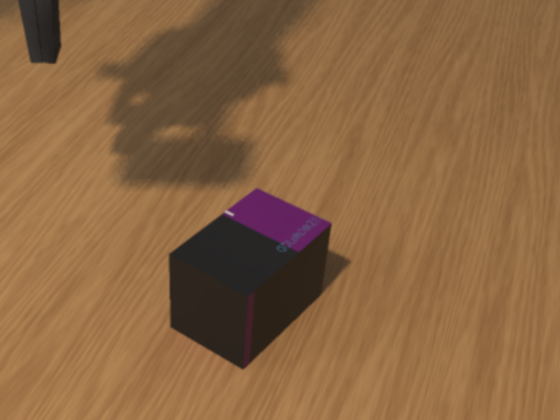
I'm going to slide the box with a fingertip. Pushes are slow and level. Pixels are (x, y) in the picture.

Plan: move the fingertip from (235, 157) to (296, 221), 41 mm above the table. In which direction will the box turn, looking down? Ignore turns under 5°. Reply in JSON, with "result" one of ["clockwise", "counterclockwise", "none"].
{"result": "clockwise"}
